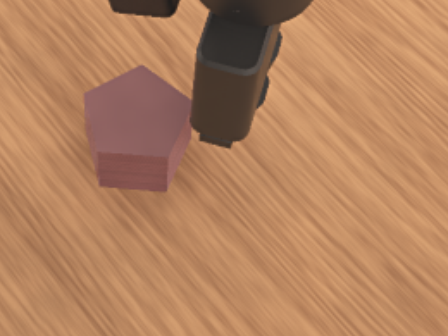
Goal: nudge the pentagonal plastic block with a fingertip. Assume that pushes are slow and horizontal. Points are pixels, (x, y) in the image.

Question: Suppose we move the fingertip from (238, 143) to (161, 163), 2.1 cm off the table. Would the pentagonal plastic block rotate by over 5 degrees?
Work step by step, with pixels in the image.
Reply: In the image, it goes mostly left.
The center of mass is at (136, 131).
The push's line passes below the center of mass.
Pushing left, below the center of mass, turns it clockwise.
Answer: Yes
